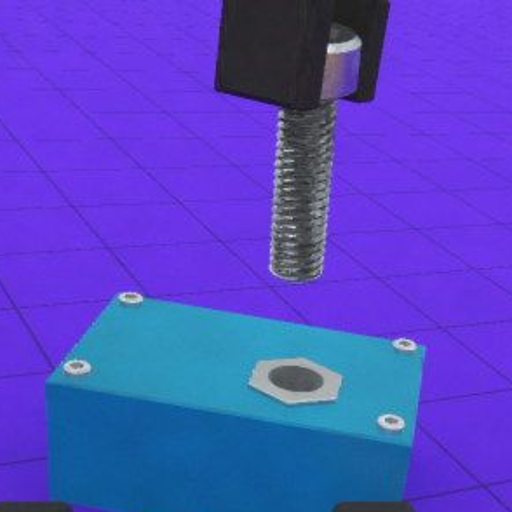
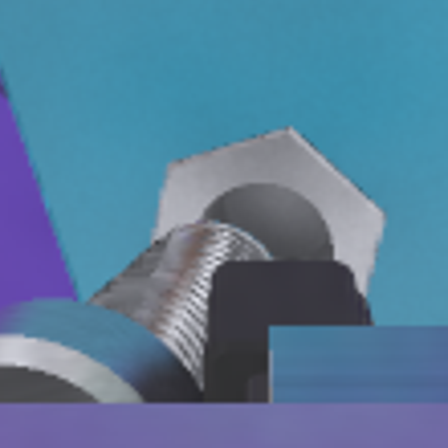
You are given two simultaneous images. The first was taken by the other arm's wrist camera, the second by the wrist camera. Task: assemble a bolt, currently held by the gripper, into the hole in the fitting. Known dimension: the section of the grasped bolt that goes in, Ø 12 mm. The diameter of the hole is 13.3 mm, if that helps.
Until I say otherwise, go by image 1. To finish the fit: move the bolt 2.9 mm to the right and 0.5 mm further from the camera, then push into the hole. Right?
Not yet. Swing the bolt's tail end 2° to the right and 5° further from the camera, pivoting on its tip. Then make that move, and guide it straight in.
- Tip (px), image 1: [295, 271]
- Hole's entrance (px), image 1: [296, 378]
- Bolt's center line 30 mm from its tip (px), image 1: [305, 133]
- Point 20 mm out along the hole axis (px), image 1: [305, 298]
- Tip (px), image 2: [211, 292]
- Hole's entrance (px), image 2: [261, 253]
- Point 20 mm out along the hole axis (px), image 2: [240, 304]
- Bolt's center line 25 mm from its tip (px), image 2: [130, 382]
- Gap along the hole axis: 26.0 mm
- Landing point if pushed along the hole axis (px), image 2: [244, 227]
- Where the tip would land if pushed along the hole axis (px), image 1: [283, 378]
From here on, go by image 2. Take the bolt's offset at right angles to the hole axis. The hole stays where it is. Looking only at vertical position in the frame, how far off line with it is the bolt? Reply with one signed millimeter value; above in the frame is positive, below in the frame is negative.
+2.4 mm
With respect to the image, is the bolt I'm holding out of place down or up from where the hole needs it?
up
